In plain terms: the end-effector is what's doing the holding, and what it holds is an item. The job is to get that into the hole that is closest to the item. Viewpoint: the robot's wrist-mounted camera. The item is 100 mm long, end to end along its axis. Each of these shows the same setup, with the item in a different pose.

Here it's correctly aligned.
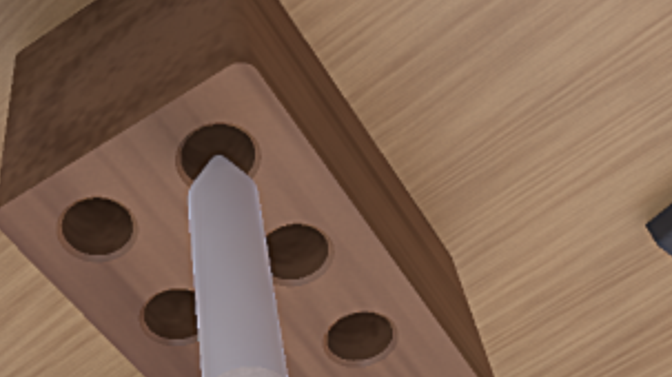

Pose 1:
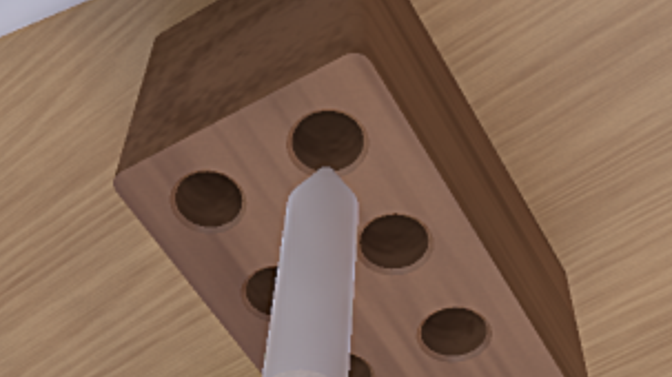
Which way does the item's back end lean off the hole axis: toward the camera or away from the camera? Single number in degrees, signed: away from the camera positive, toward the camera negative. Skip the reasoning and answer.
-1

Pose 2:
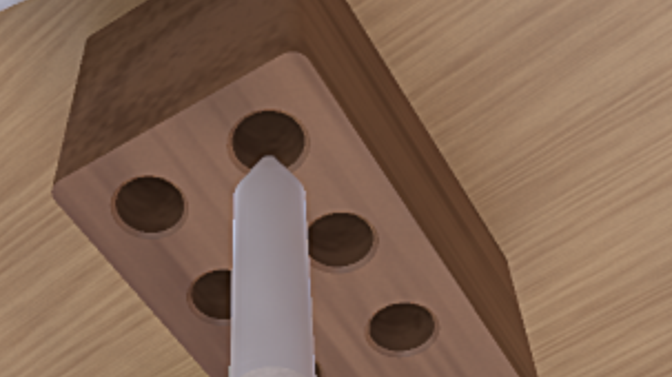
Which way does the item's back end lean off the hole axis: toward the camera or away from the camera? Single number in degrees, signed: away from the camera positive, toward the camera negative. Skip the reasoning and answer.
0

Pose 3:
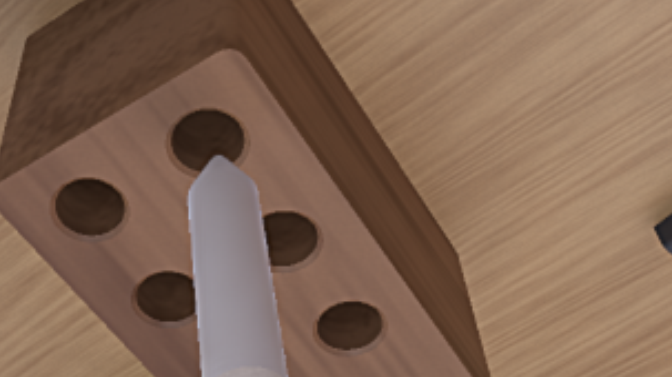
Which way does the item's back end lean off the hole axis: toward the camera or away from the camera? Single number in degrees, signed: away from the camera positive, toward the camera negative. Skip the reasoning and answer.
0
